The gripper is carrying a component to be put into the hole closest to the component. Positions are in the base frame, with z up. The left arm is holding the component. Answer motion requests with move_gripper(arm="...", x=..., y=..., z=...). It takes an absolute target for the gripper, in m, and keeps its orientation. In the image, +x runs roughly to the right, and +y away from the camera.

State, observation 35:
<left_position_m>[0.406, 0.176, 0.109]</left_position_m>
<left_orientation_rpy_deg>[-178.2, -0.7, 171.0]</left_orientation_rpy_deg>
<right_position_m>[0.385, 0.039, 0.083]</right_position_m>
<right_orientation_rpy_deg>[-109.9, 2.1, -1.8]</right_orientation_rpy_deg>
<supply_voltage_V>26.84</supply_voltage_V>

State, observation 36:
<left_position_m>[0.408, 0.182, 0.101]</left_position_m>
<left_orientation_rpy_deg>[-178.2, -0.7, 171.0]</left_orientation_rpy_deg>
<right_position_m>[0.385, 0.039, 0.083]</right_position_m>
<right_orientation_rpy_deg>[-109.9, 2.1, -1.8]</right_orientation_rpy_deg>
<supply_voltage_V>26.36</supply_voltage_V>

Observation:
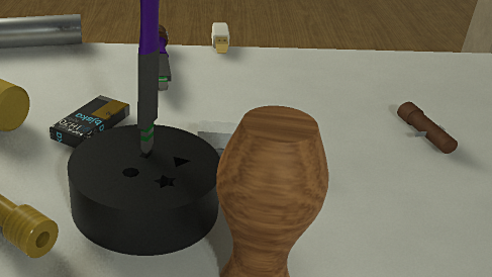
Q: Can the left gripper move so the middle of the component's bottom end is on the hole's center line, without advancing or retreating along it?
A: move_gripper(arm="left", x=0.408, y=0.181, z=0.101)
